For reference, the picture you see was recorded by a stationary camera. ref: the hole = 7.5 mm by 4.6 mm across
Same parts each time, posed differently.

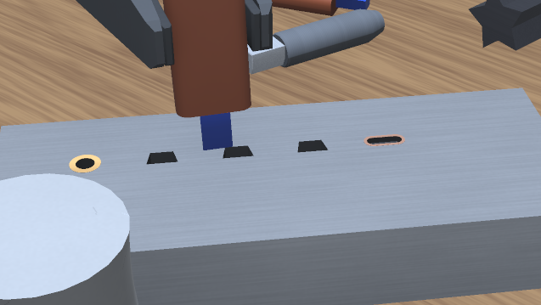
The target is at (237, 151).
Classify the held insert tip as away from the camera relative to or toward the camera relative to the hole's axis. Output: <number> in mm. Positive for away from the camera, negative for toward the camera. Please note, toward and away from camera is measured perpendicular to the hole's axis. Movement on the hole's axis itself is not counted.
+3

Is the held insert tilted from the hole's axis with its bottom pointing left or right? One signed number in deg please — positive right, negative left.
+2
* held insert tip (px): (216, 144)
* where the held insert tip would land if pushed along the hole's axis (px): (216, 145)

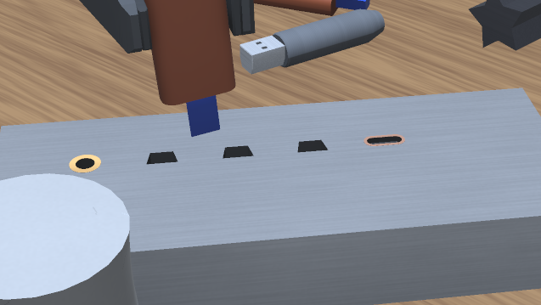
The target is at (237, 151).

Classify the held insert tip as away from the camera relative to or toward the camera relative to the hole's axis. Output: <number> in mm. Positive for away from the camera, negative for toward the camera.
+2

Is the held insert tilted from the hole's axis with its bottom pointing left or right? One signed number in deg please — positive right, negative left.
+4
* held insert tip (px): (203, 129)
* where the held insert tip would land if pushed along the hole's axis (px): (204, 147)

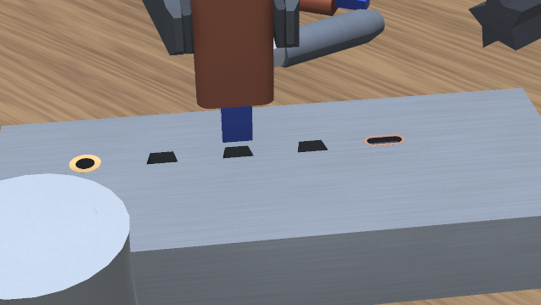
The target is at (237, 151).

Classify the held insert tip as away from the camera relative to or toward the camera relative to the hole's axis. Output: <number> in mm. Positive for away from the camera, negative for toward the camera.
0

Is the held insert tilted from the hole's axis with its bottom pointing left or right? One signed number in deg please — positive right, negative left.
0
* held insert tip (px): (236, 136)
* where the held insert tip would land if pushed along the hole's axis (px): (237, 151)

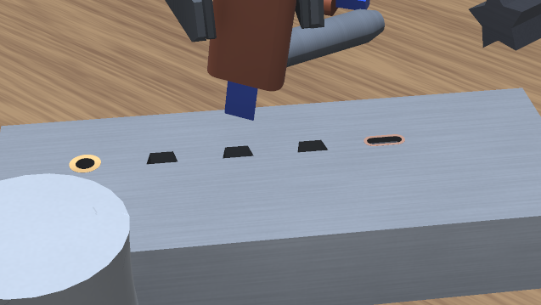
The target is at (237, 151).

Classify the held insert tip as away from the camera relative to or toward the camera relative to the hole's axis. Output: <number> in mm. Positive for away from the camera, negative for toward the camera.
+3

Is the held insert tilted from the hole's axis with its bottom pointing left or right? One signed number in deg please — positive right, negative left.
-7
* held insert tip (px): (241, 112)
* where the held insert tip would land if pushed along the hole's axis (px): (242, 145)

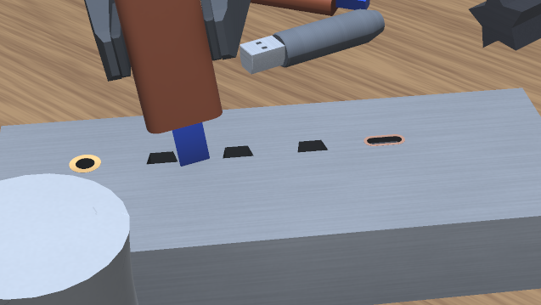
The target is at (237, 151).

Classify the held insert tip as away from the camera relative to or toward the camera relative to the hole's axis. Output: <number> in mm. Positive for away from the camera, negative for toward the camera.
-4

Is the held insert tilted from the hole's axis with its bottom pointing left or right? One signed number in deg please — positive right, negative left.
+8
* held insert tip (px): (193, 158)
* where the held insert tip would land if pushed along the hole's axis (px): (193, 162)

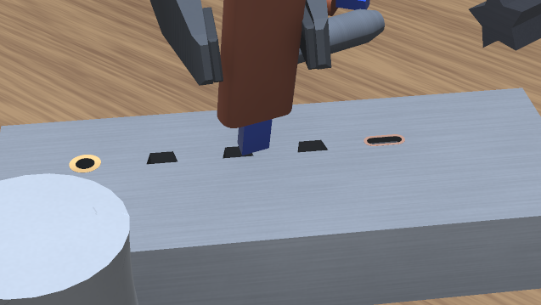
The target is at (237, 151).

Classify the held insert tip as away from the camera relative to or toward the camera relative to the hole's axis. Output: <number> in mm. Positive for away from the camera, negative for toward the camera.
-2

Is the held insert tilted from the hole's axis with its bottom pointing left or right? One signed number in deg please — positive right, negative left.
-5
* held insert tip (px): (251, 146)
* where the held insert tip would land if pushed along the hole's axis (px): (251, 156)
